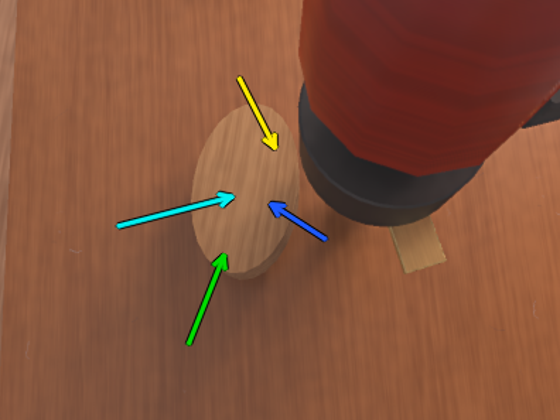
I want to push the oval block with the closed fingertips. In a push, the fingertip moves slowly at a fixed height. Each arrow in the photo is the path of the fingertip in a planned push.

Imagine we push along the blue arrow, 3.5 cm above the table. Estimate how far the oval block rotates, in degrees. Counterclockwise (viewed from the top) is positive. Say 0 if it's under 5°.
0
